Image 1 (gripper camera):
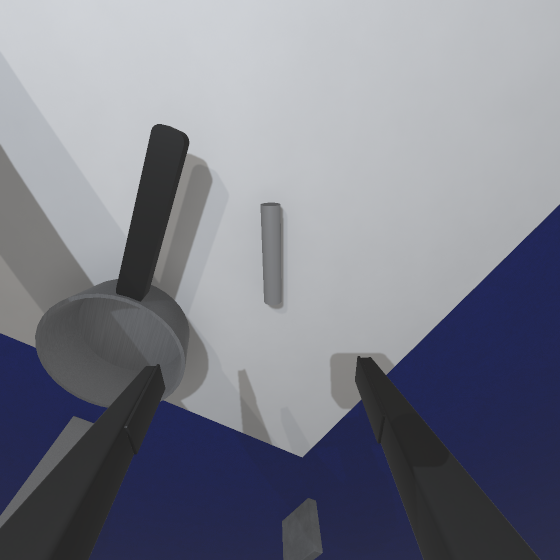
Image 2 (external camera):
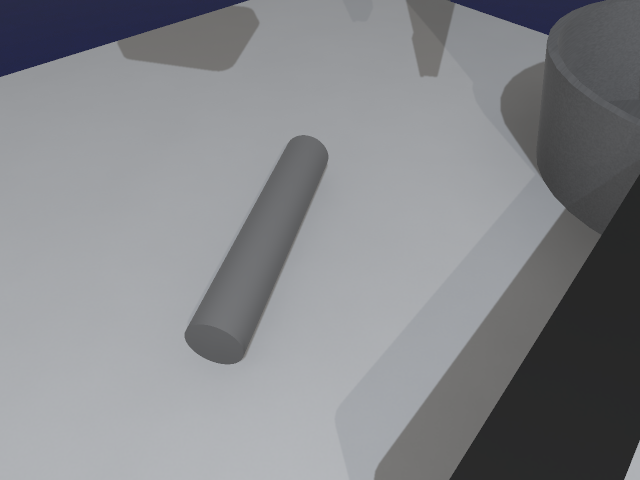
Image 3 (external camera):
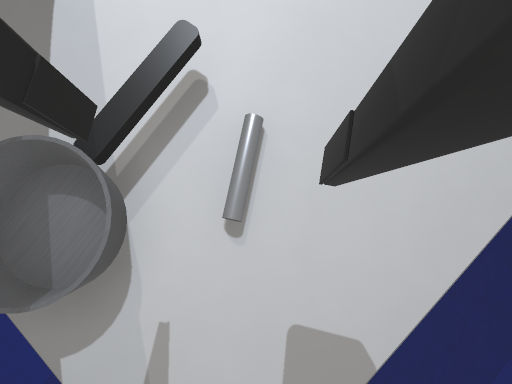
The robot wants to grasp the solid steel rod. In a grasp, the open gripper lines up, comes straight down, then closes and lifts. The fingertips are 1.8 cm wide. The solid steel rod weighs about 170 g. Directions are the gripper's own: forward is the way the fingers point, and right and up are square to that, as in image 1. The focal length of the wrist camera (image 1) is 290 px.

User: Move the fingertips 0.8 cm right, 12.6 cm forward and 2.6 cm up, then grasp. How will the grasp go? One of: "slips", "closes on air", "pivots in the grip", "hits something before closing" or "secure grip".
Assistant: secure grip

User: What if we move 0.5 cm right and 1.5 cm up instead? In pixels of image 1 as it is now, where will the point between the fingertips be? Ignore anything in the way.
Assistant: [267, 349]

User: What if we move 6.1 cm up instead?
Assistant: [253, 272]

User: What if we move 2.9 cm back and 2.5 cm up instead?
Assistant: [254, 374]

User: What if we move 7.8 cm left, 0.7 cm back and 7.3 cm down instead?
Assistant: [143, 473]

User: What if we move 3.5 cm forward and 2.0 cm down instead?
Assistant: [263, 359]

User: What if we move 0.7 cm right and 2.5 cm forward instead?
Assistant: [272, 344]

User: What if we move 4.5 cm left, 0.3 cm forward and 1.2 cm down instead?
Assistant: [184, 387]

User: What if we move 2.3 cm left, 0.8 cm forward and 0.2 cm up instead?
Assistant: [221, 361]
